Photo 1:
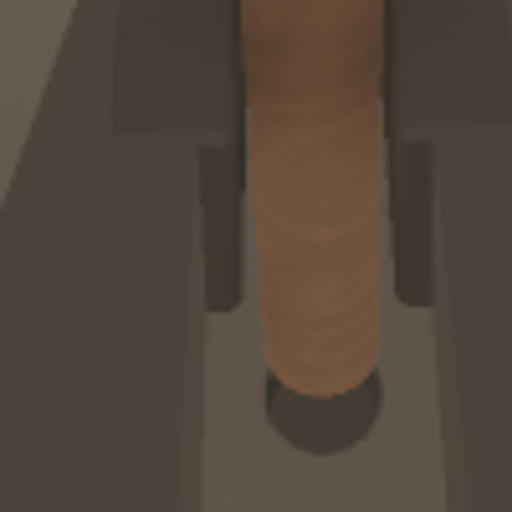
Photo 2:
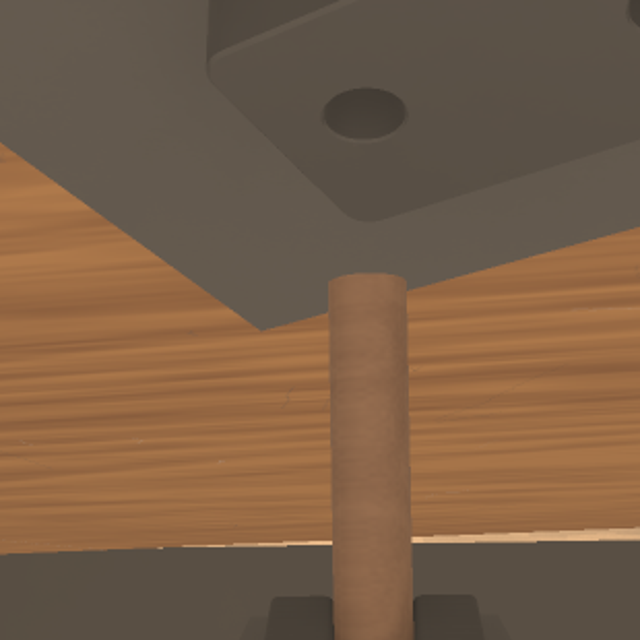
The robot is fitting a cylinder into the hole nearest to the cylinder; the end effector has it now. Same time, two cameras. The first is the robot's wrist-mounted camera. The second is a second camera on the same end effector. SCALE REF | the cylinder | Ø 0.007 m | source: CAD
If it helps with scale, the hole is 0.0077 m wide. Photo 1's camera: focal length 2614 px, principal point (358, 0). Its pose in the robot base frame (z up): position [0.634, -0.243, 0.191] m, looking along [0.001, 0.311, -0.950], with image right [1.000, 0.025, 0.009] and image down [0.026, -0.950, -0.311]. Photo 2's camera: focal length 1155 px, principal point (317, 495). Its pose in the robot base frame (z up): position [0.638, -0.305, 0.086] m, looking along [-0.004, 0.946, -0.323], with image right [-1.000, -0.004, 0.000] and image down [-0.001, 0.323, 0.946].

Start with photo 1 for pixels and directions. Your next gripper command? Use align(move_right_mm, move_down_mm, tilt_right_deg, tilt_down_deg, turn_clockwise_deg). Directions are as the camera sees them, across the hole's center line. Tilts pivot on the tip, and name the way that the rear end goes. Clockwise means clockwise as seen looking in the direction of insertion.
align(0.0, 0.1, 1, 15, 0)
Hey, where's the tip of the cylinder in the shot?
(321, 343)
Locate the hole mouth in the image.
(322, 393)
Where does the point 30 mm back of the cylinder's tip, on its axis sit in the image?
(314, 81)
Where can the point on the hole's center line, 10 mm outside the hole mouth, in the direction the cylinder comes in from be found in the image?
(322, 367)
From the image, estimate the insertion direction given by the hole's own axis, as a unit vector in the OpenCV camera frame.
[-0.01, 0.31, 0.95]
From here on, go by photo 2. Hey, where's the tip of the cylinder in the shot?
(367, 283)
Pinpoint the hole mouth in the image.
(364, 116)
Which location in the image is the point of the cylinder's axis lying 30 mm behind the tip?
(373, 621)
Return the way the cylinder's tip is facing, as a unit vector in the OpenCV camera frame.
[-0.02, -1.00, 0.06]
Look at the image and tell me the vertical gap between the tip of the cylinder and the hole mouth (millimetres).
17.6 mm
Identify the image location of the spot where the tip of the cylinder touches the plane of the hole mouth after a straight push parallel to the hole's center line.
(364, 117)
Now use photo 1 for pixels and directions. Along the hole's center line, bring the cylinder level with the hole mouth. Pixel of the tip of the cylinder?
(322, 392)
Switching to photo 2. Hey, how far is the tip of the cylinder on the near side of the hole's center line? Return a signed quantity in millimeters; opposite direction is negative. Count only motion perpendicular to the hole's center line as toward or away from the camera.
-0.1
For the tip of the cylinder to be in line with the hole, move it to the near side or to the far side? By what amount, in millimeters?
Near side, 0.1 mm
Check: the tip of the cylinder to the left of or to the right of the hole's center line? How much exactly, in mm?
0.0 mm
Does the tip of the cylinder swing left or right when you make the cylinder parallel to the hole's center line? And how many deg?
0°
